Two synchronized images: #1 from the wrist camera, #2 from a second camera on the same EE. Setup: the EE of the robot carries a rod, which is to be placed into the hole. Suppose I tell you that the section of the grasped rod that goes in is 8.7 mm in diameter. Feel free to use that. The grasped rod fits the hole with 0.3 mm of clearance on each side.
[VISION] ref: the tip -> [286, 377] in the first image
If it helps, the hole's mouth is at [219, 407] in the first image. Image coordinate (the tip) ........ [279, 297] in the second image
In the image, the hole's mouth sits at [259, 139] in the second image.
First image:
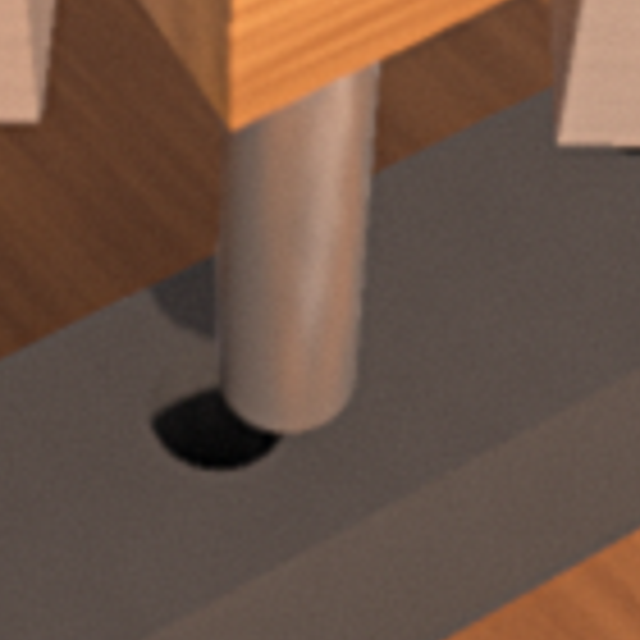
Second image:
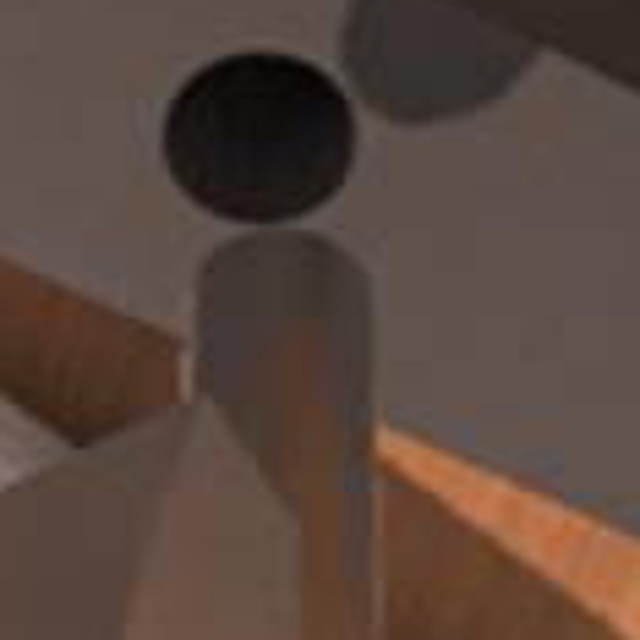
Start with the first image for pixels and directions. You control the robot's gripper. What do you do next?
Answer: Shift the rod 4.3 mm left and 1.4 mm away from the camera. Then guide it straight in.
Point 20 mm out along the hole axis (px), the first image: [219, 242]
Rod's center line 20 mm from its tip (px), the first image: [293, 203]
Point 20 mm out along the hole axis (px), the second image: [256, 383]
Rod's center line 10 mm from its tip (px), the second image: [279, 422]
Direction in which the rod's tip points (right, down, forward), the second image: [0.03, -0.70, 0.72]
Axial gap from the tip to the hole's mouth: 6.6 mm
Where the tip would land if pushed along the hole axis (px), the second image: [280, 221]
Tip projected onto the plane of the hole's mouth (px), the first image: [284, 427]
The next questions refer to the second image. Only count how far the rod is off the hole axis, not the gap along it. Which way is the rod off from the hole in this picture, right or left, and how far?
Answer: Right, 1.0 mm
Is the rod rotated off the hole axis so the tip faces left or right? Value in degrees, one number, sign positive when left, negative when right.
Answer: 0
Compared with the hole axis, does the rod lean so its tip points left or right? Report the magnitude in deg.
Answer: 0 deg
